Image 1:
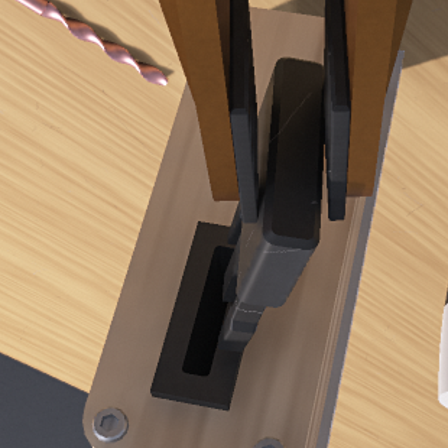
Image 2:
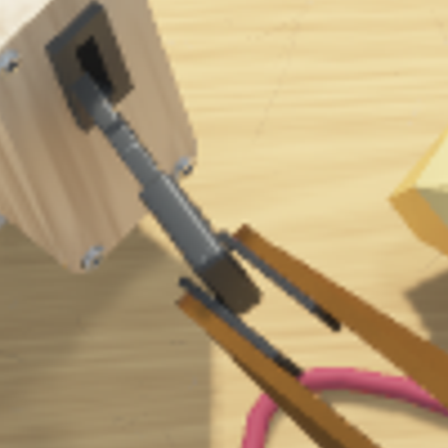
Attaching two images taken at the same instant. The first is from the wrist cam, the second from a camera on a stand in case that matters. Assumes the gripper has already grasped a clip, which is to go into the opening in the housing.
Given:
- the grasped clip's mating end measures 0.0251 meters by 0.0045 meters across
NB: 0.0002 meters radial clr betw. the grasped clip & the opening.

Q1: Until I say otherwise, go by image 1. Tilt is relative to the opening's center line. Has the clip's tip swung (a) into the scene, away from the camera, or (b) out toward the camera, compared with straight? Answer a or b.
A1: a
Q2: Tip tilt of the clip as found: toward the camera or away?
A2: As found, the tip is tilted 6° away from the camera.
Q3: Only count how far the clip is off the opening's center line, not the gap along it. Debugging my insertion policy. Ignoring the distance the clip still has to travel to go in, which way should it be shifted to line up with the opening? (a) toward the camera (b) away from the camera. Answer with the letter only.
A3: a
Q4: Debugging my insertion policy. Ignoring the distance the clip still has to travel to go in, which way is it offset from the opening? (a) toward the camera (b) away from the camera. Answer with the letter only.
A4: b
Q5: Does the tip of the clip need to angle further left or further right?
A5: Further right
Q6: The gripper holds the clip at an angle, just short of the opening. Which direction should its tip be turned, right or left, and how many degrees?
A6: Right, 13 degrees
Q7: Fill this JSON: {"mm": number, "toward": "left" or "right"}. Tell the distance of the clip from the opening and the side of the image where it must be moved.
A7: {"mm": 5, "toward": "left"}
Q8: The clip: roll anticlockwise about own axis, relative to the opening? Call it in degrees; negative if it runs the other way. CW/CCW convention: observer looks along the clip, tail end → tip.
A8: 9
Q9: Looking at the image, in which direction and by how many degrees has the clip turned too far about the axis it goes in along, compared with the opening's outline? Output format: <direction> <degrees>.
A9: counterclockwise 9
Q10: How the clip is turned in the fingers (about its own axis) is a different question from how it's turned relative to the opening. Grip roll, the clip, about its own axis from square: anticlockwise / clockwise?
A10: Clockwise
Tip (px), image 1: (235, 290)
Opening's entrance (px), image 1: (212, 309)
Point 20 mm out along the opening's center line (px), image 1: (201, 255)
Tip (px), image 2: (96, 101)
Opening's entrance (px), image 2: (95, 72)
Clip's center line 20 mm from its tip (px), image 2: (149, 174)
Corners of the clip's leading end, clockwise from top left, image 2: (68, 86), (87, 73), (122, 115), (104, 128)
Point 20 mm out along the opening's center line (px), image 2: (168, 130)
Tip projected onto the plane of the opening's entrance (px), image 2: (84, 91)
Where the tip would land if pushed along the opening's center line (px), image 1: (236, 298)
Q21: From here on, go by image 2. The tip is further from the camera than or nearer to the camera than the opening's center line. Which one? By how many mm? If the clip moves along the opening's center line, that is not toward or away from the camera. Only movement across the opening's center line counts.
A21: 2 mm further
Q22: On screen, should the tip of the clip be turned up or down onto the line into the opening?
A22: down
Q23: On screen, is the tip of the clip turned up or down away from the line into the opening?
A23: up
